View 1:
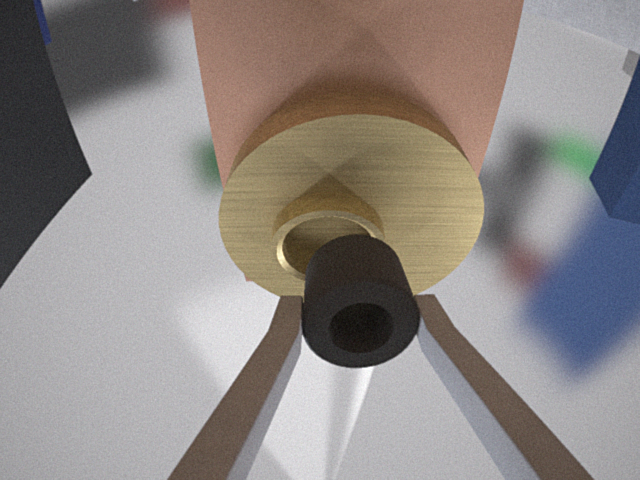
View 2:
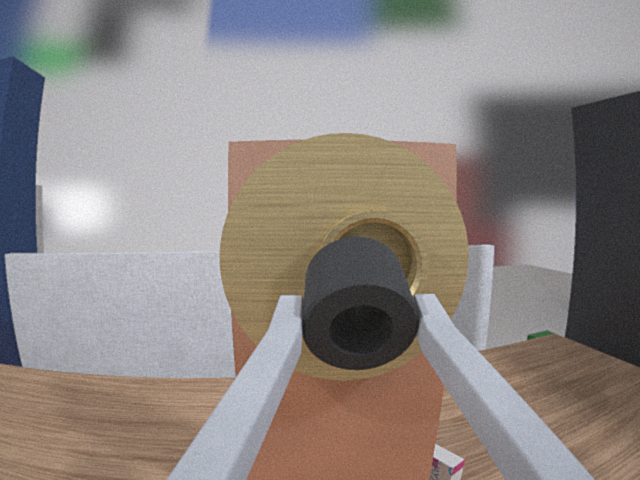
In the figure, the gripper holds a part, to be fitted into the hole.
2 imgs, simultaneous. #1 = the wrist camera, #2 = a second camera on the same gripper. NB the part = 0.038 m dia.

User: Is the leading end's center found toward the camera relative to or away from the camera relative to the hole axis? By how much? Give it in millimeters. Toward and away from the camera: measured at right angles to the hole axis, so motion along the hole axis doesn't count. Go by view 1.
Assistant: toward, 1.9 mm
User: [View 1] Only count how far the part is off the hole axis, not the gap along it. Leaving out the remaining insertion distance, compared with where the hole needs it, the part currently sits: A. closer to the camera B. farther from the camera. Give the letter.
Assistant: A
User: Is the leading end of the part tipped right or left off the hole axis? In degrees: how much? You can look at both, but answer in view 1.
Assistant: left, 1°
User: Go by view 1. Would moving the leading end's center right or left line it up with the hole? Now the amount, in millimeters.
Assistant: left, 10.0 mm
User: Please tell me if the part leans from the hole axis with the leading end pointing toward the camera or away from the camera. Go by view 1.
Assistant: away
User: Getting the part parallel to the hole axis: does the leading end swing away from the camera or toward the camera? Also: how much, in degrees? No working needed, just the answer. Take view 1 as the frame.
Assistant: toward, 21°
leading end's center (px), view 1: (354, 278)
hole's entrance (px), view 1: (328, 254)
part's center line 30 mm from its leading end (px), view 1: (361, 328)
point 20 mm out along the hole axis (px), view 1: (329, 293)
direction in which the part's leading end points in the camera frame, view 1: [0.00, -0.43, 0.90]
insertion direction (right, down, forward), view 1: [0.00, -0.73, 0.69]
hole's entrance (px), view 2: (374, 268)
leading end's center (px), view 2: (354, 281)
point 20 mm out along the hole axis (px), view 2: (381, 276)
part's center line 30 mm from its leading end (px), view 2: (361, 331)
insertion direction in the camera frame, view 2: [0.00, -0.08, 1.00]
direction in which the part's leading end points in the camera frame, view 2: [0.00, -0.43, 0.90]
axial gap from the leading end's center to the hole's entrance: 15.0 mm
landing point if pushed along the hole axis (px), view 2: (351, 274)
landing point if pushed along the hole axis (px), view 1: (352, 249)
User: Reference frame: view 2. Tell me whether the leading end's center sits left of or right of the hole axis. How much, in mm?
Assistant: left, 9.8 mm
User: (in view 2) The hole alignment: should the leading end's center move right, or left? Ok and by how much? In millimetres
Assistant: right, 9.8 mm
